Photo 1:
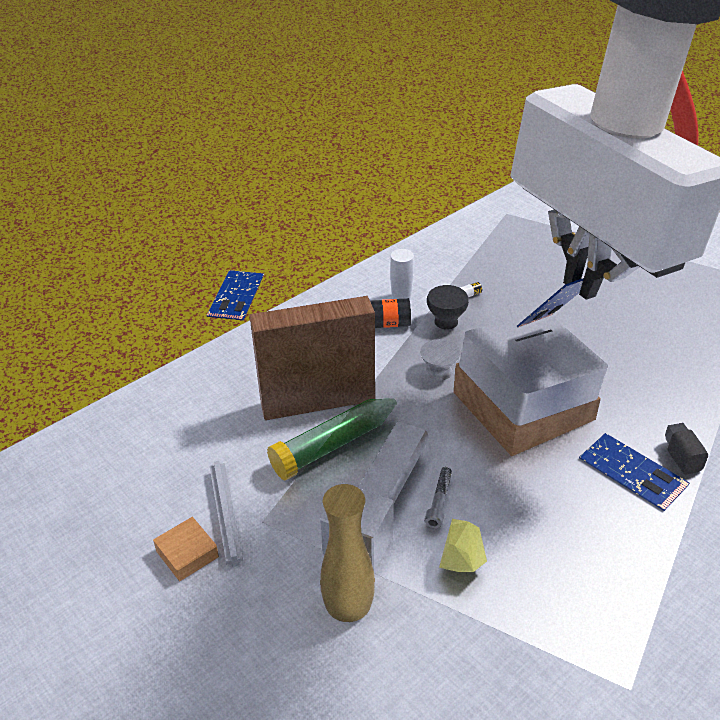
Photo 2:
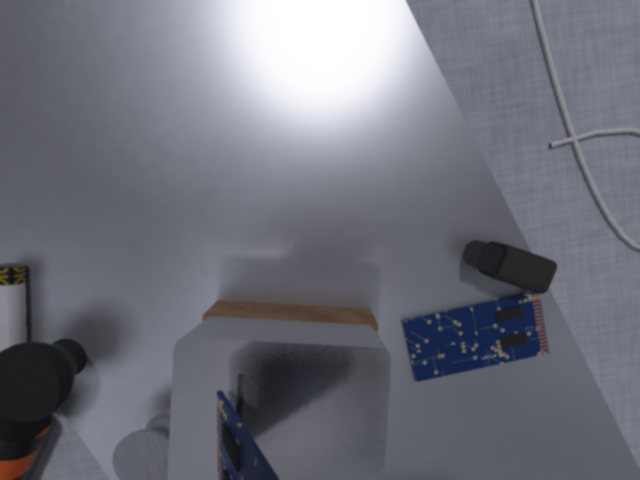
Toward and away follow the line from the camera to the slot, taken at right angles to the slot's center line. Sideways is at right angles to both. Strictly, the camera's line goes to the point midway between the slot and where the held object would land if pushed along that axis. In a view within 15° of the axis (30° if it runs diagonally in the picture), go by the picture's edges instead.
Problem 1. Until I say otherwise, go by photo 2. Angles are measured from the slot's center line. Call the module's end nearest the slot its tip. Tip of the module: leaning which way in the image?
Left
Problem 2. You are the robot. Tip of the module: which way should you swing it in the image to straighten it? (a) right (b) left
a
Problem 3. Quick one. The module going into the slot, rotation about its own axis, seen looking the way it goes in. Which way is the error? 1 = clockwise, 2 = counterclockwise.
2
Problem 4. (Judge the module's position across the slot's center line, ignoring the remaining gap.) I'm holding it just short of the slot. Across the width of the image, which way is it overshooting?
To the left.
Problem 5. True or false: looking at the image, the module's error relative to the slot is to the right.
False
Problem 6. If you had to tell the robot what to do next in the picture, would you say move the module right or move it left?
I'd say move it right.
